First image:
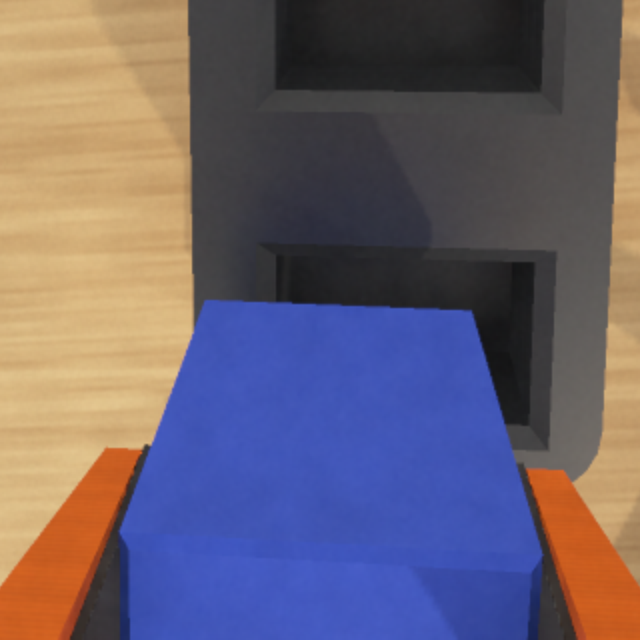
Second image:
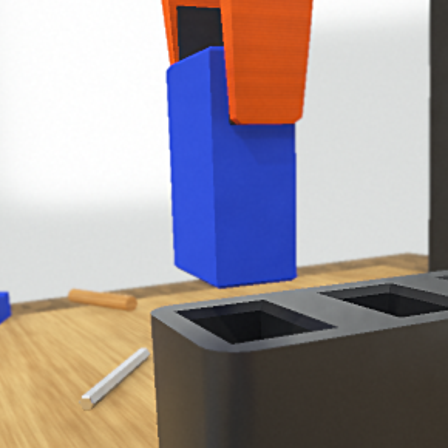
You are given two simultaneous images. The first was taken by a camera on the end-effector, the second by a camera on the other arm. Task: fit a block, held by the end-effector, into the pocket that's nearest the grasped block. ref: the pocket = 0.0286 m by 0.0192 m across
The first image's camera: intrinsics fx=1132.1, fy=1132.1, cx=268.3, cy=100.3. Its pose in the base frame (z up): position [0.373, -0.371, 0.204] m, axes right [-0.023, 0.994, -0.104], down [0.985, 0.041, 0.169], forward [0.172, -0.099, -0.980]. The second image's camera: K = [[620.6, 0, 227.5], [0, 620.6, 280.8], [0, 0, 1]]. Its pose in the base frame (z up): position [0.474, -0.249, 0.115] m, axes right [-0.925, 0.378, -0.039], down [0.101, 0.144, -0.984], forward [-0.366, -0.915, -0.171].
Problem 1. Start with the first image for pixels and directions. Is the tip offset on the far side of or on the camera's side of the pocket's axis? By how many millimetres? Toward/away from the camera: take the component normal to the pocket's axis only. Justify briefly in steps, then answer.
The first image: tip at [335, 383], pocket at [402, 347]
The second image: tip at [231, 274], pocket at [250, 318]
Let g be the gap along the axis, d the offset away from the first image's camera, and s the offset to the right in the first image
s ≈ -7.1 mm
In the first image it looks 3.7 mm out along the axis: 0.37 g + 0.93 d + 0.07 s = 3.7
In the second image it looks 9.9 mm out along the axis: 0.97 g - 0.09 d - 0.21 s = 9.9
Solving: g = 8.8 mm, d = 1.0 mm
Final answer: 1.0 mm to the far side
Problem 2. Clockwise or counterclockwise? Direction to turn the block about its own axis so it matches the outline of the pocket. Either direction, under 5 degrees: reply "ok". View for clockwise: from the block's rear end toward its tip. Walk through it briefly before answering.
Across its tip, its midline runs from [213, 378] to [458, 389]
Matched to the pocket, that would run from [213, 380] to [458, 386]
So it's rolled about 1° clockwise
Final answer: ok
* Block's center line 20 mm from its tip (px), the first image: [331, 479]
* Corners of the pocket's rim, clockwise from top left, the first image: [274, 260], [537, 268], [531, 433], [274, 423]
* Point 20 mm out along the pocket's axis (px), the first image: [405, 429]
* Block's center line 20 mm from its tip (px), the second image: [229, 182]
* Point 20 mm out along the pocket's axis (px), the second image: [246, 224]
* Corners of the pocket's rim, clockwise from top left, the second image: [184, 311], [260, 302], [325, 326], [237, 340]
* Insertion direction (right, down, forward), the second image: [0.04, 0.98, 0.17]
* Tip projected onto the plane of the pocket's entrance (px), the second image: [233, 313]
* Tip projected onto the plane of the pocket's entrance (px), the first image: [338, 351]
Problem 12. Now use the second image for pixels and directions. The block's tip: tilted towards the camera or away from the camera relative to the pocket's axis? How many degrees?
2 degrees away
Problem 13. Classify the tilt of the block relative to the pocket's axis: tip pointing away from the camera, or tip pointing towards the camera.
Away
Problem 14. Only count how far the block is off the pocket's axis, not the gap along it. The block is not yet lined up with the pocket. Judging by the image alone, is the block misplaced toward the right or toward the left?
Toward the left
